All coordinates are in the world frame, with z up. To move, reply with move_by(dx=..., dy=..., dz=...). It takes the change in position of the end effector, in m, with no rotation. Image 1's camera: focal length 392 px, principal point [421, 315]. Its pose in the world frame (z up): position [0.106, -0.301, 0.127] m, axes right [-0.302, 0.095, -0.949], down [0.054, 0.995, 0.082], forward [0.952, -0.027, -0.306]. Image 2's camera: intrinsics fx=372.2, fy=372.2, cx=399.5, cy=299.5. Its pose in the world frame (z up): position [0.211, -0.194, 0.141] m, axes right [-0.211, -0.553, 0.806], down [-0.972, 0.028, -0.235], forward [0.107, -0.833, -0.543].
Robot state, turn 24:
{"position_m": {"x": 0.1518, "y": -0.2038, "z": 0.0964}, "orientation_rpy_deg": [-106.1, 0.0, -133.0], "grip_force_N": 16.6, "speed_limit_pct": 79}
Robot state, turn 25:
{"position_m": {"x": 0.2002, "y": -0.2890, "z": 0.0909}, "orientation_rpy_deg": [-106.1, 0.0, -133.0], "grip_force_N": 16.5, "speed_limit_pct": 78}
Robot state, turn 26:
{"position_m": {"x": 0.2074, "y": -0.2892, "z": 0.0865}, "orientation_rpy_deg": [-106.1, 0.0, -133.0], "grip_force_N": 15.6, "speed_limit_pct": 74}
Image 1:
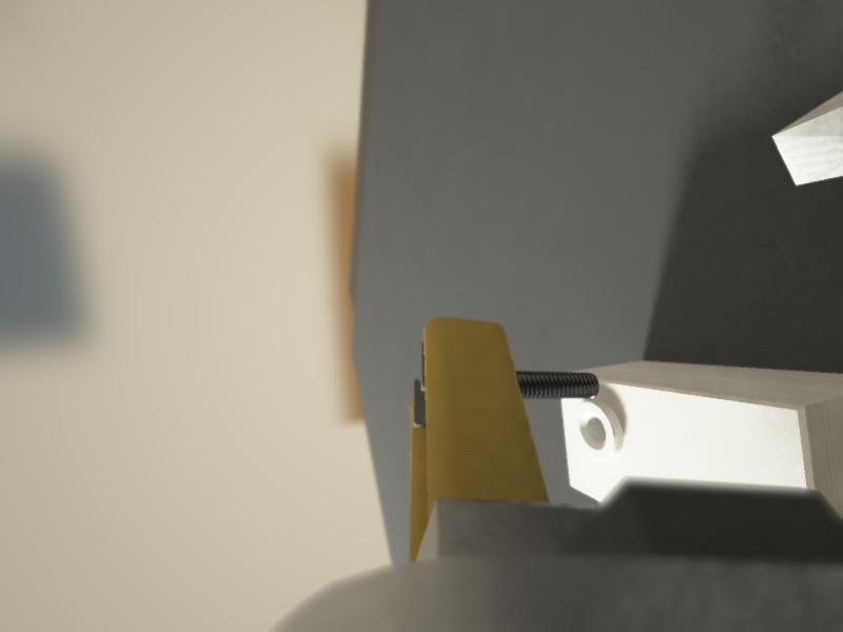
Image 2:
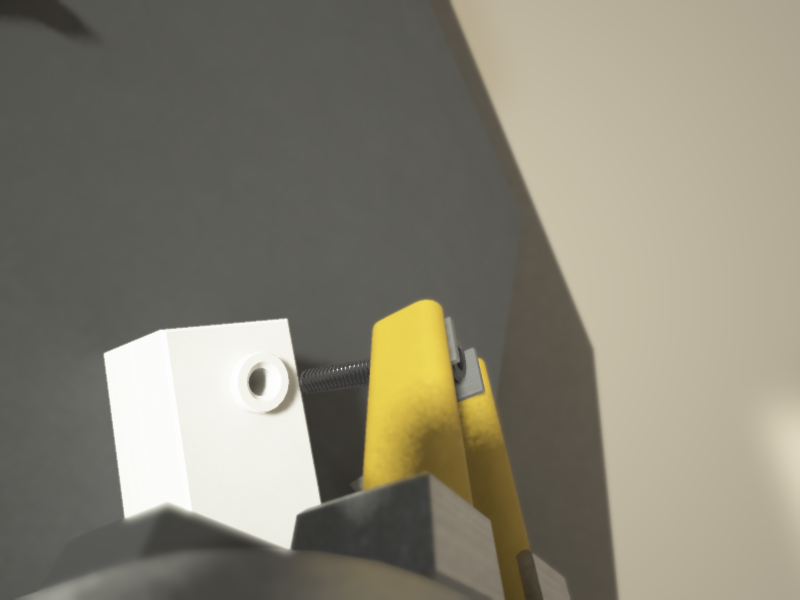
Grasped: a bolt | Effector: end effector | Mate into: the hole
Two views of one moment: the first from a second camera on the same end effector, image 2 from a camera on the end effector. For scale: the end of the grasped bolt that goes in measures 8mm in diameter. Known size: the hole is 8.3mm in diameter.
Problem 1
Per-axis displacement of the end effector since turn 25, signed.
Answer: {"x": 0.0072, "y": -0.0002, "z": -0.0044}
